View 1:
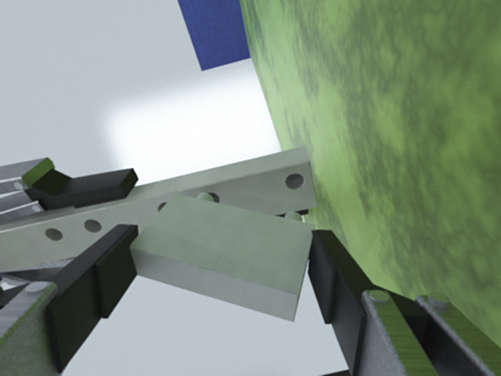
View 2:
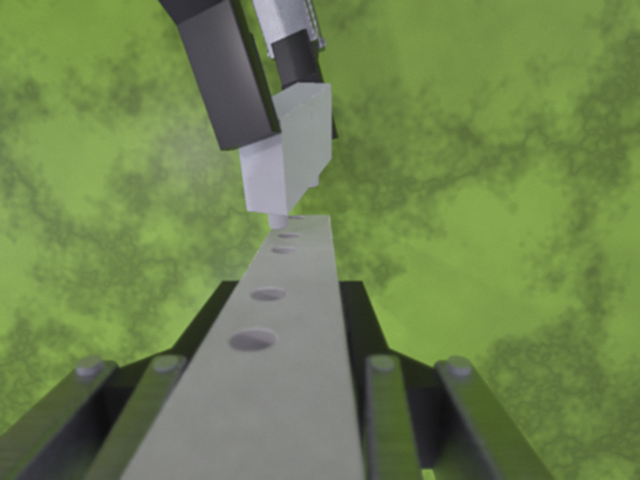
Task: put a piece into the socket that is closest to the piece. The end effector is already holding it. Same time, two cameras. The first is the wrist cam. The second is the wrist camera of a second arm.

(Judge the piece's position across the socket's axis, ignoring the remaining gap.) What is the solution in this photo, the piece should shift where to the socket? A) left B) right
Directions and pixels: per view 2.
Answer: A
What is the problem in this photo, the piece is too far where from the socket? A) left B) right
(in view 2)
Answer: B
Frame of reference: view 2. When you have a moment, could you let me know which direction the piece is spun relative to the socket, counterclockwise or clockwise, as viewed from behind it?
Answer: Clockwise
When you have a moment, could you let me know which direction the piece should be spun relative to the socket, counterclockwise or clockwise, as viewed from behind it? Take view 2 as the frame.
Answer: Counterclockwise
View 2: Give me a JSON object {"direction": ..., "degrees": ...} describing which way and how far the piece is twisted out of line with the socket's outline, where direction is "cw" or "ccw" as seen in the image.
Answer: {"direction": "cw", "degrees": 17}
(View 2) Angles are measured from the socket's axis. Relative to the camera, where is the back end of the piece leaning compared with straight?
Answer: Toward the camera
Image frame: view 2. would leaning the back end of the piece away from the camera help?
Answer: yes
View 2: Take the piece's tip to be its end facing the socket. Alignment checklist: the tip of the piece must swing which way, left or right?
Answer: left
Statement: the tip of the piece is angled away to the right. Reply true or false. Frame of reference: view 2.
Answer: true
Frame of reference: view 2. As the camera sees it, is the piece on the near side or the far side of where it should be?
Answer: the near side
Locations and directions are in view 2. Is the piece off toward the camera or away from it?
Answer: toward
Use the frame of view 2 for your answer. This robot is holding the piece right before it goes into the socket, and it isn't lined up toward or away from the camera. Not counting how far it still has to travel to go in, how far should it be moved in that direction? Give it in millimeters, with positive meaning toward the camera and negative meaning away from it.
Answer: -2.3 mm
